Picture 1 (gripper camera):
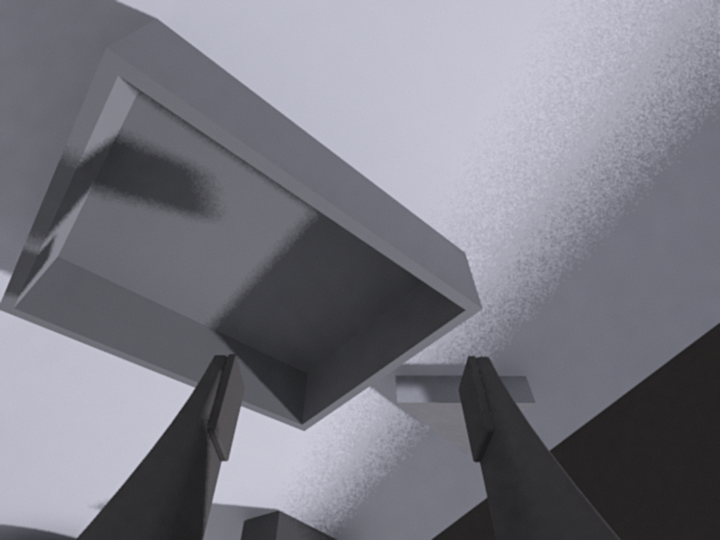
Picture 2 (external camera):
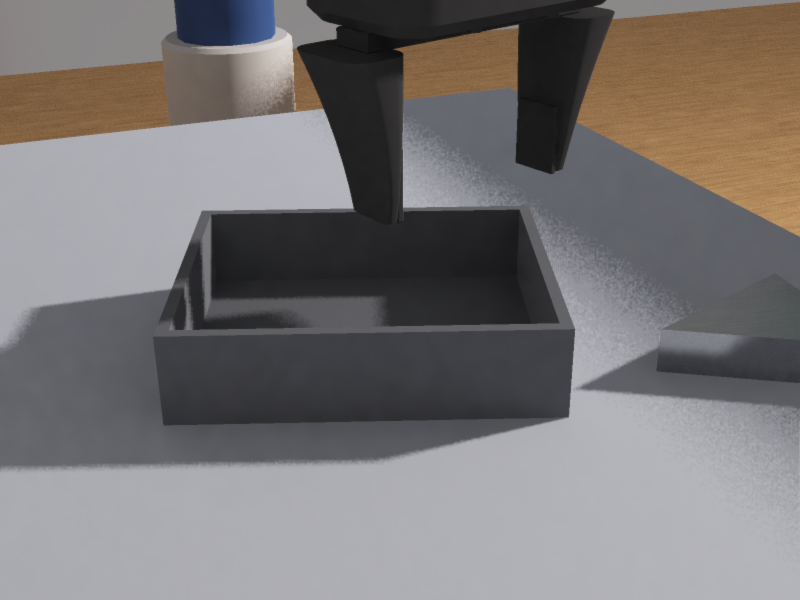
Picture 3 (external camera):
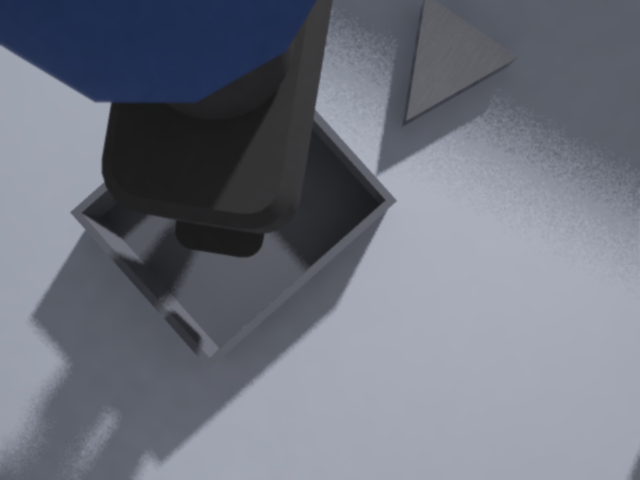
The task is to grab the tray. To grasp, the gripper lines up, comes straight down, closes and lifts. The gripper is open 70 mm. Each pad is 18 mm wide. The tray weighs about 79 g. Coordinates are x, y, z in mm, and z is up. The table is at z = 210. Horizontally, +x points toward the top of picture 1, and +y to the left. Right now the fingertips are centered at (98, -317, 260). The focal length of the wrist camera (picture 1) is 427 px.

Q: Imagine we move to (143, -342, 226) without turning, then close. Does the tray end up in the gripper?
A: No.

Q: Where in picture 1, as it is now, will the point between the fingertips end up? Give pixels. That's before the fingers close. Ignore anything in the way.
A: (435, 192)

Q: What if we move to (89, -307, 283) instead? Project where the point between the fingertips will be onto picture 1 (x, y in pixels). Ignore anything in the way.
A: (319, 456)

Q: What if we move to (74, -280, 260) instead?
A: (249, 414)

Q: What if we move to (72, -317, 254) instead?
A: (353, 403)

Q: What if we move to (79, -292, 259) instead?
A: (282, 403)

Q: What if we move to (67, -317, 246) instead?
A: (353, 390)

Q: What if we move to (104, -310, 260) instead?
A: (331, 362)

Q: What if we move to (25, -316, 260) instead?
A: (352, 475)
